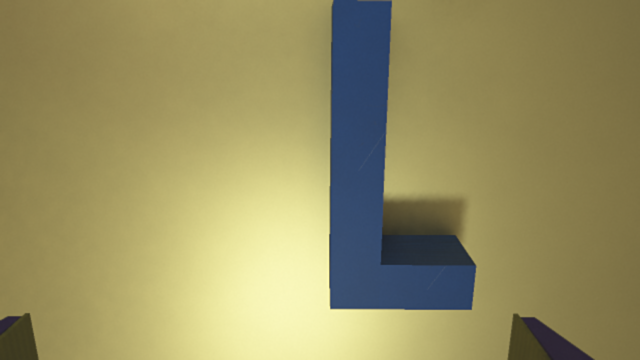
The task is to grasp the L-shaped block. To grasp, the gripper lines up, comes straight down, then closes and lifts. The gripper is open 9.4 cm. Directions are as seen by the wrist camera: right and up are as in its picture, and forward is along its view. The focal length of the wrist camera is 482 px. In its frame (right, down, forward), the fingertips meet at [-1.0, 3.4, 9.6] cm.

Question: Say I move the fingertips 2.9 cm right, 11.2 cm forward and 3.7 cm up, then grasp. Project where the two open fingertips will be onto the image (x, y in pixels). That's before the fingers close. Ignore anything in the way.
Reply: [256, 174] and [473, 174]

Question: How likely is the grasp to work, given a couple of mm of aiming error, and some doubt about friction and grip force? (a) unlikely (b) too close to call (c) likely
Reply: c
